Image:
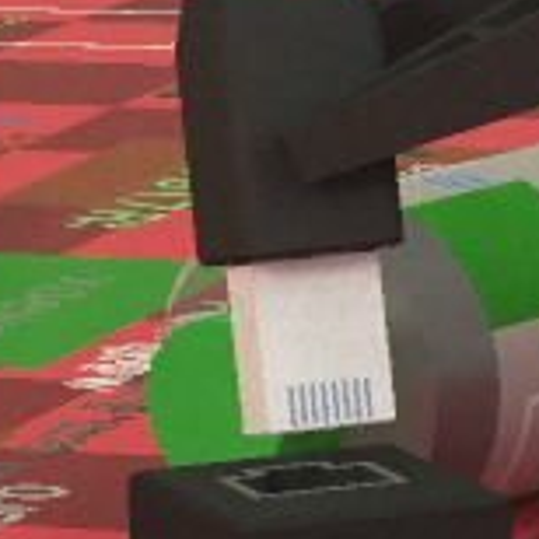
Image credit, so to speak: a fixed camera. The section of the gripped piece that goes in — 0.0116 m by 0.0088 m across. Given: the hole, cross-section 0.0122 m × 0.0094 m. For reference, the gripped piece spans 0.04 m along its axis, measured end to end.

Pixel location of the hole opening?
(313, 480)
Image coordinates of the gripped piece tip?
(320, 428)
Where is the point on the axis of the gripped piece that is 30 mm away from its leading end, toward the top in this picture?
(282, 84)
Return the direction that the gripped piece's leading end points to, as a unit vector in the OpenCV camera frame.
[0.11, 0.99, 0.01]
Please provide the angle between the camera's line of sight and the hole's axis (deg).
78 deg
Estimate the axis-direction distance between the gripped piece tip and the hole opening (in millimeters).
4.5 mm
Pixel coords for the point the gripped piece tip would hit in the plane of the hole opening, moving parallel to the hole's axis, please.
(321, 479)
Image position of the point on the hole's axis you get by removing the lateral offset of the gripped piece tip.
(311, 429)
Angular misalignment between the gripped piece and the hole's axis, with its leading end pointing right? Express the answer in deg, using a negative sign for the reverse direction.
+5
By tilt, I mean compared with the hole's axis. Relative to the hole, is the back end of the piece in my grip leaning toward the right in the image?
No
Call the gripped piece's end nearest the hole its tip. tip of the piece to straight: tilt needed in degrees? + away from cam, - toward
+11°
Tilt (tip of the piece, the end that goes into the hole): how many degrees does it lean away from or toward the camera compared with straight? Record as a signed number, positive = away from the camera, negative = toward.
-11°
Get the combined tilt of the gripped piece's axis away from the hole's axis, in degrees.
12 deg
